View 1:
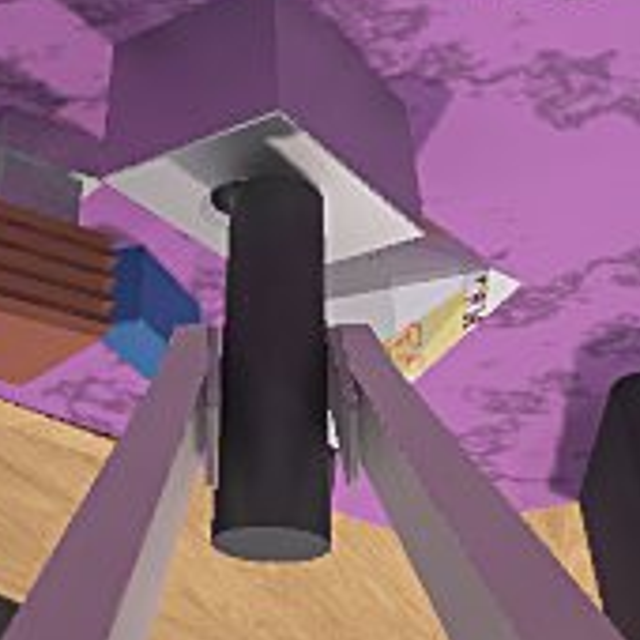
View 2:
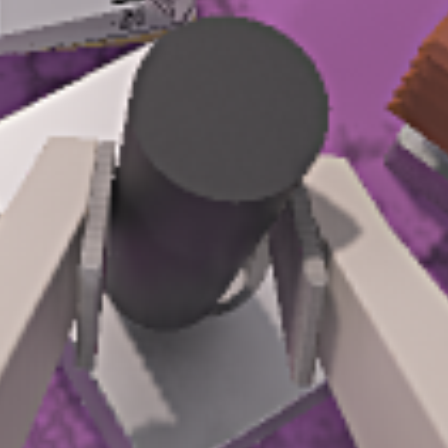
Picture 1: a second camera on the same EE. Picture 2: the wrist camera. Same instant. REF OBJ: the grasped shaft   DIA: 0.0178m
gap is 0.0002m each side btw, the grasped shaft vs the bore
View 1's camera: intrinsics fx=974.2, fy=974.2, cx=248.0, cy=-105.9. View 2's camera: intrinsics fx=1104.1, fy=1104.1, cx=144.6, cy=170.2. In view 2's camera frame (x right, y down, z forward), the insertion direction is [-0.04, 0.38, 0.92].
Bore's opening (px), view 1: (256, 207)
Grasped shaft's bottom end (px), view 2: (164, 265)
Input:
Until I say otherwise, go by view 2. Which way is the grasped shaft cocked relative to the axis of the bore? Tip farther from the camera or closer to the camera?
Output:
Farther
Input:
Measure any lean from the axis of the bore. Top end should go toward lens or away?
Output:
away
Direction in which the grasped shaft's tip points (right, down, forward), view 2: [-0.09, 0.33, 0.94]
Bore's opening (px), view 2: (192, 241)
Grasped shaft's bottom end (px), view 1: (276, 200)
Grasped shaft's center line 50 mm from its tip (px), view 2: (219, 131)
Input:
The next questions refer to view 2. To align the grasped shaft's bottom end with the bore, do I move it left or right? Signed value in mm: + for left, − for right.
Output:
-3.1
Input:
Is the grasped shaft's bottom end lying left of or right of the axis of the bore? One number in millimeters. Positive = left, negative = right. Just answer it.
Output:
3.1
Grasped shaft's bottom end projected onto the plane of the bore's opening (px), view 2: (164, 267)
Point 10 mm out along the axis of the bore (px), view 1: (257, 257)
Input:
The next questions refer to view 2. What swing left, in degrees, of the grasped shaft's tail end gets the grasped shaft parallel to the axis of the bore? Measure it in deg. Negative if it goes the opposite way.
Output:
3
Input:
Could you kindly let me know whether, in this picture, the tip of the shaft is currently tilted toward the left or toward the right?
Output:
The tip is tilted toward the left.
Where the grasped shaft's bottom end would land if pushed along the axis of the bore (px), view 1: (276, 196)
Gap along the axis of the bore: 0.8 mm
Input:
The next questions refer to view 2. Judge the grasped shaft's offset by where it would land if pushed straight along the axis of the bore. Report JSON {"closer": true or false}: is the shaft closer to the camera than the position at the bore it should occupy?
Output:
{"closer": true}
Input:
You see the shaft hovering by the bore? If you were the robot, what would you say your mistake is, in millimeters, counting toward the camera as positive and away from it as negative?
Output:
+4.6 mm
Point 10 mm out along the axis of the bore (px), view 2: (198, 216)
